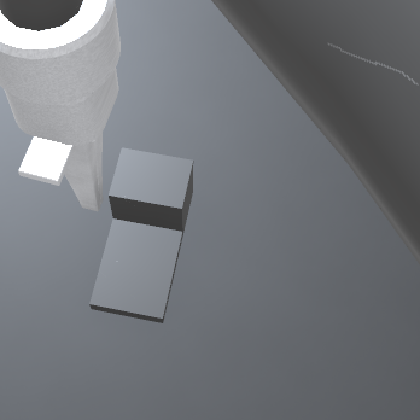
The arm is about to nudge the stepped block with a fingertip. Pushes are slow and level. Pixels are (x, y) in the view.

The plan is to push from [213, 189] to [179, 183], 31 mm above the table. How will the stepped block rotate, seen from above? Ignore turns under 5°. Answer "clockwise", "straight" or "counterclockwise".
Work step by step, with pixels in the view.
In the view, it goes mostly left.
The center of mass is at [148, 213]. Projected to the push's height, it's at [147, 206].
The push's line passes above the center of mass.
Pushing left, above the center of mass, turns it counterclockwise.
Answer: counterclockwise
